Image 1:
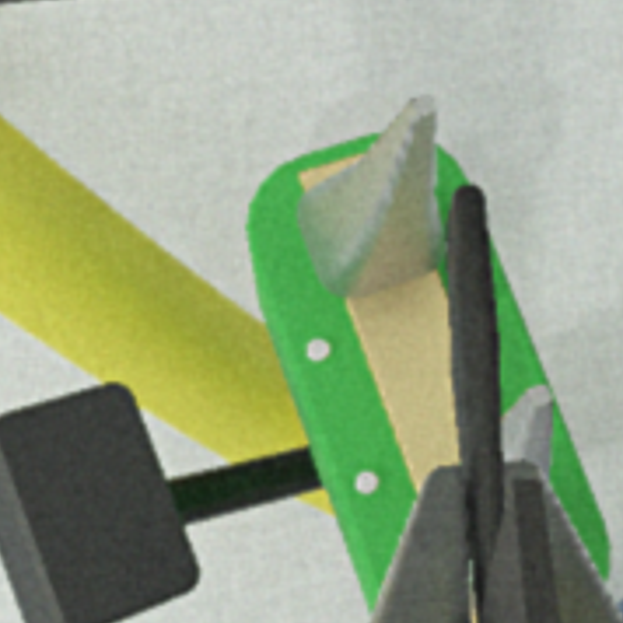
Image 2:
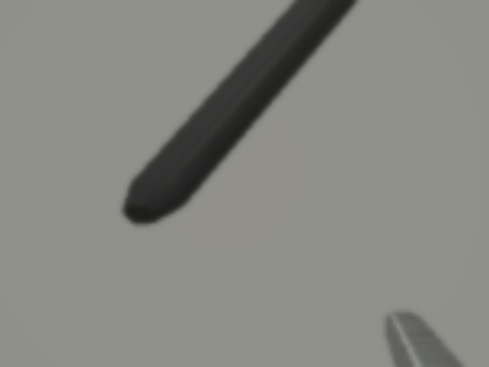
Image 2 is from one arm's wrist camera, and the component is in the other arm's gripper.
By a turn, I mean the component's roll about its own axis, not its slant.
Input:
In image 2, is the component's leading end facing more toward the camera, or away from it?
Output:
toward
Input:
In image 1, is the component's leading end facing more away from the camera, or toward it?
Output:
away
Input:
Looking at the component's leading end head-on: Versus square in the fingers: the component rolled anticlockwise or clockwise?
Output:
anticlockwise
